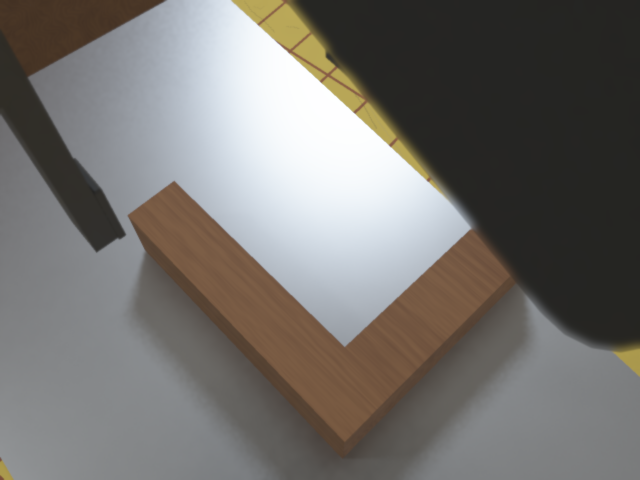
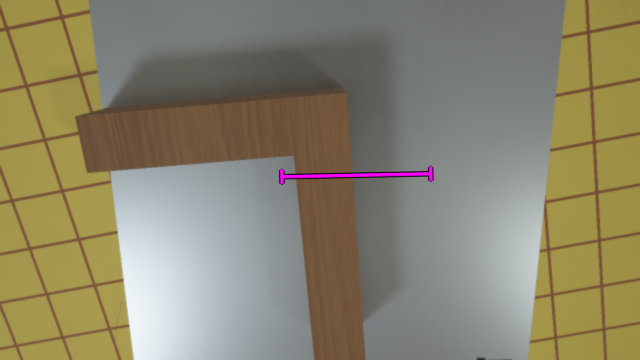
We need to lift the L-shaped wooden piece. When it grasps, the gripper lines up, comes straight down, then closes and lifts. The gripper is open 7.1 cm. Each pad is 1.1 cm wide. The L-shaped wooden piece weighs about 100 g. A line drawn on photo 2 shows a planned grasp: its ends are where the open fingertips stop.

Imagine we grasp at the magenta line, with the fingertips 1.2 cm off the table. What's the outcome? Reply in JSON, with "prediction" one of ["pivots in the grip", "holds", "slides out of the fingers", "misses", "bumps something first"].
{"prediction": "holds"}

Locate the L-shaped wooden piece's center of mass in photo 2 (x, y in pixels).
[275, 188]
